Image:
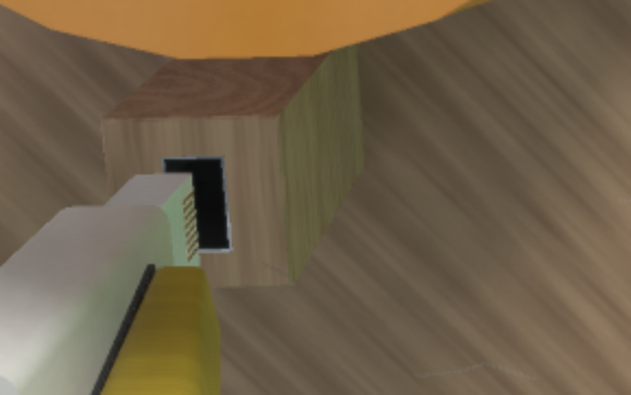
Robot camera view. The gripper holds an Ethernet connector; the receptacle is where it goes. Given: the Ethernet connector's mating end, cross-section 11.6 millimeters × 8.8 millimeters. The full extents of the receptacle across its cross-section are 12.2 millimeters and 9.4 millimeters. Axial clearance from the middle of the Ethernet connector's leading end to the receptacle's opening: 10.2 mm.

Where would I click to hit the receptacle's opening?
(197, 204)

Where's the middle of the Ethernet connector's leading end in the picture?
(168, 219)

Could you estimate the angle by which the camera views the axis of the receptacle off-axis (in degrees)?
29°

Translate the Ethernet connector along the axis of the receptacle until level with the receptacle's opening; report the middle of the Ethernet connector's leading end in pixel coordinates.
(197, 186)

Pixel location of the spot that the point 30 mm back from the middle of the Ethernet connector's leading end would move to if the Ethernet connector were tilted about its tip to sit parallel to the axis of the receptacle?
(61, 342)

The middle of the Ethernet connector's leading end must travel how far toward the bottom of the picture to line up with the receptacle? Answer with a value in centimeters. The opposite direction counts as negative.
0.2

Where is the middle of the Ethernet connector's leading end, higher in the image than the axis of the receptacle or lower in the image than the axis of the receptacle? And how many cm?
higher, 0.2 cm

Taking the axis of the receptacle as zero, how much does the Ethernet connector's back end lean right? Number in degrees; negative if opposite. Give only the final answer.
0

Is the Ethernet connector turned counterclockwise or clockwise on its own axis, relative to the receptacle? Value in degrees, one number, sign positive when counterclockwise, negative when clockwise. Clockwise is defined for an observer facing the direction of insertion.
0
